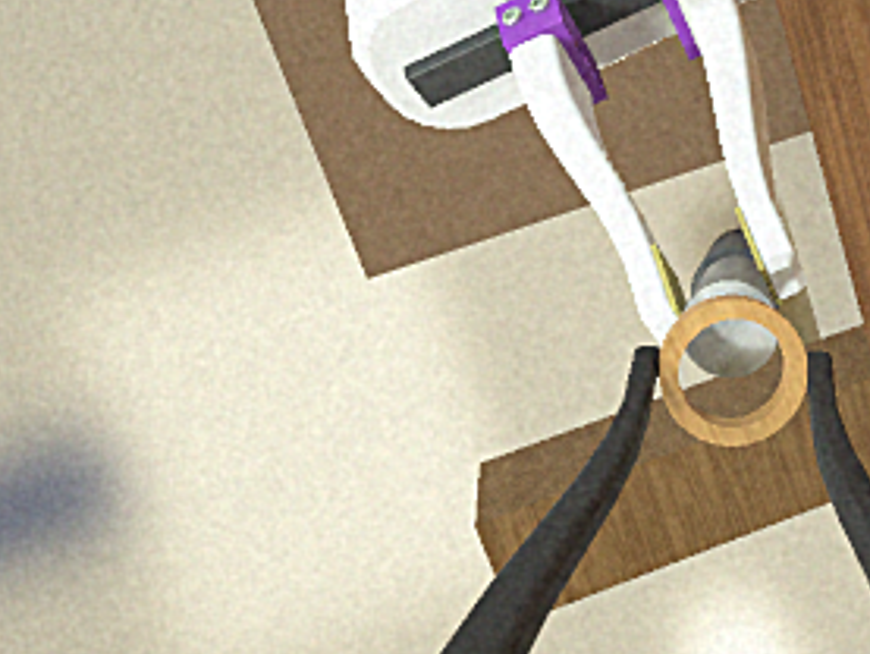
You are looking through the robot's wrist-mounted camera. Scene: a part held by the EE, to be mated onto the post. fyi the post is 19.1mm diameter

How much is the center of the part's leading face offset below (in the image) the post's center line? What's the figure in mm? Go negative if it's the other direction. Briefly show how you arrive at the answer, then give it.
Leading end at (730, 365), post at (729, 329)
Gap along the axis ≈ 8.8 mm
Pushed straight on, it lands at (731, 357)
Its miss has a component of 27.3 px down in the image
Scale that way ≈ 5.08 px/mm
Offset = 27.3 / 5.08 = 5.4 mm
=> +5.4
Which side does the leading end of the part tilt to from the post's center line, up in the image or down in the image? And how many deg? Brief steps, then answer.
Leading end at (730, 365)
10 mm back along its center line: (736, 379)
If it were straight, that would be at (728, 376)
The difference has a component of 2.5 px down in the image
At about 5.62 px/mm, that's 2.5 / 5.62 = 0.4 mm
Its rear end leans asin(0.4 / 10) = 2° that way, so its leading end points up in the image
=> 2° up
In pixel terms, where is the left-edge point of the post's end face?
(680, 329)
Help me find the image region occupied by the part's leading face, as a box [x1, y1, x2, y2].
[658, 294, 801, 435]
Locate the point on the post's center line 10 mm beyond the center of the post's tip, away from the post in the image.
(727, 338)
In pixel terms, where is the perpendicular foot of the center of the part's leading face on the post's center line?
(728, 337)
